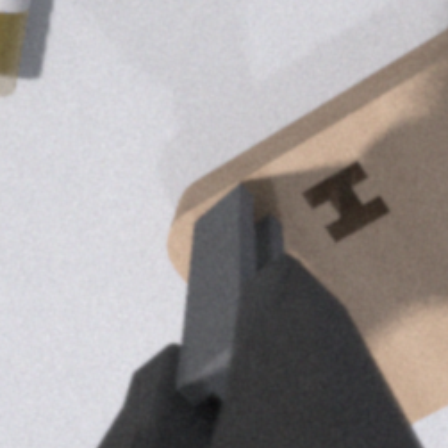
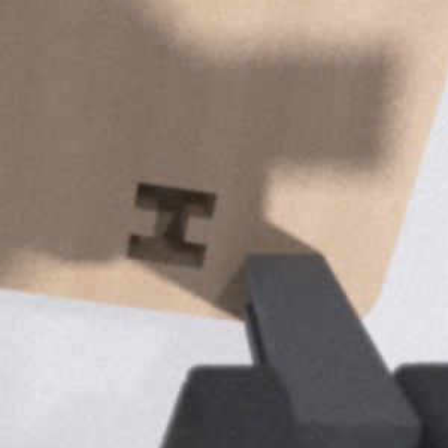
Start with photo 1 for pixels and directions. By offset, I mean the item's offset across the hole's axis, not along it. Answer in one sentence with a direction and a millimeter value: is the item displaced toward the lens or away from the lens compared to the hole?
It is displaced 4.2 mm away from the lens.
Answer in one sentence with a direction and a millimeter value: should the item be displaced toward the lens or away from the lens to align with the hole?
It should be displaced 4.2 mm toward the lens.
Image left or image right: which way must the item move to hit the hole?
Image right
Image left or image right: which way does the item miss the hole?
Image left
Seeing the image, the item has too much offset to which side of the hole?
The left
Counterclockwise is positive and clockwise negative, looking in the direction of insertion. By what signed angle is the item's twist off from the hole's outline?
+9.2°
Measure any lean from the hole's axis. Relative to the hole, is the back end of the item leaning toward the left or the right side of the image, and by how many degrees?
Toward the right side, 3.6 degrees
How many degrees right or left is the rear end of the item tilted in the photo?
3.6° right.
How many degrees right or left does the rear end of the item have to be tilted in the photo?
3.6° left.
